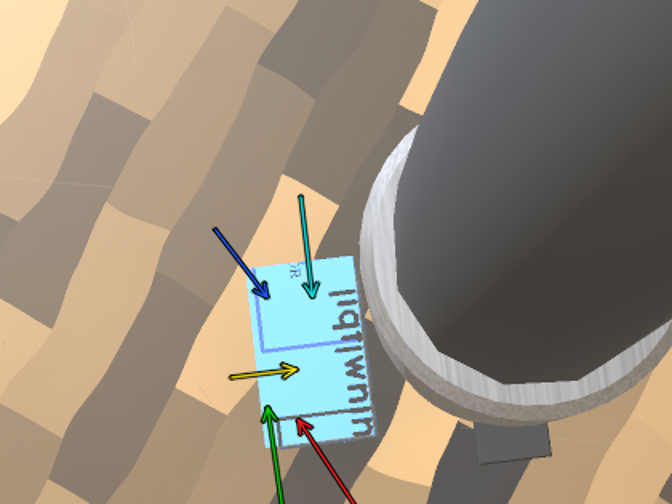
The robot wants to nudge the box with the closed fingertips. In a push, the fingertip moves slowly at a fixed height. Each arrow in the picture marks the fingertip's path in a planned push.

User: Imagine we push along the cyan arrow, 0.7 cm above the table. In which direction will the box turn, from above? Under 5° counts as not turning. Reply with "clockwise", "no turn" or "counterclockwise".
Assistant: no turn
